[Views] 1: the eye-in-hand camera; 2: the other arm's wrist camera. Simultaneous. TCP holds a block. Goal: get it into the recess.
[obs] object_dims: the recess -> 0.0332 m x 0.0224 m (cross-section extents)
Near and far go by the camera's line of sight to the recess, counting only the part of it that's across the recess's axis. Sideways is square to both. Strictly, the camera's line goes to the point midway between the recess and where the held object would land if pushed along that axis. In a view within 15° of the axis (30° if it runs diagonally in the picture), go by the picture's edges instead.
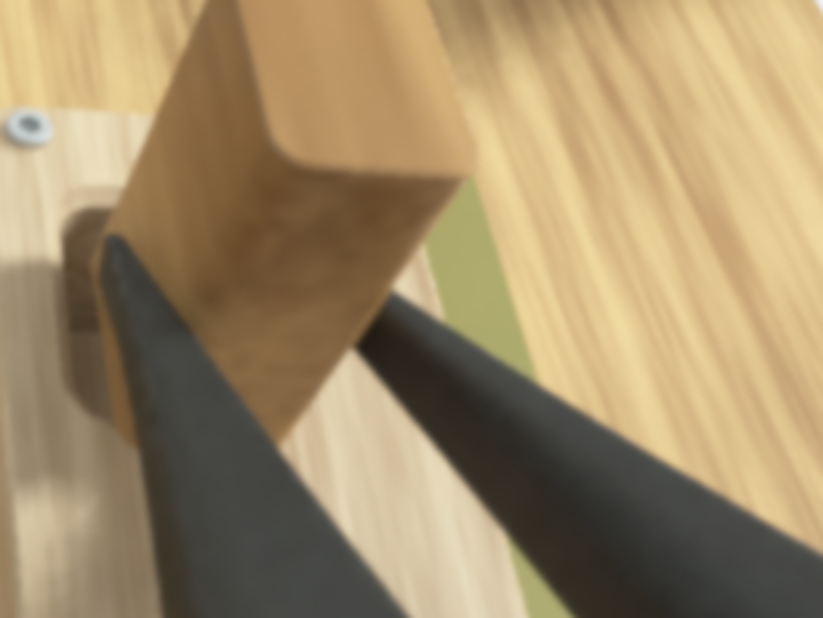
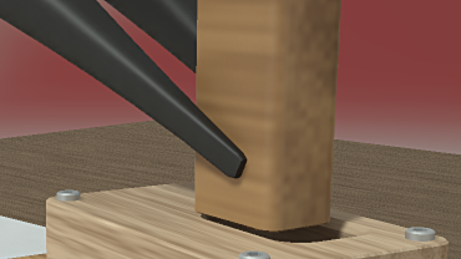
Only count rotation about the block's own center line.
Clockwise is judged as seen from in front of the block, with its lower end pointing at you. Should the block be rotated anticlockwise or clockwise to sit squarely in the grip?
clockwise
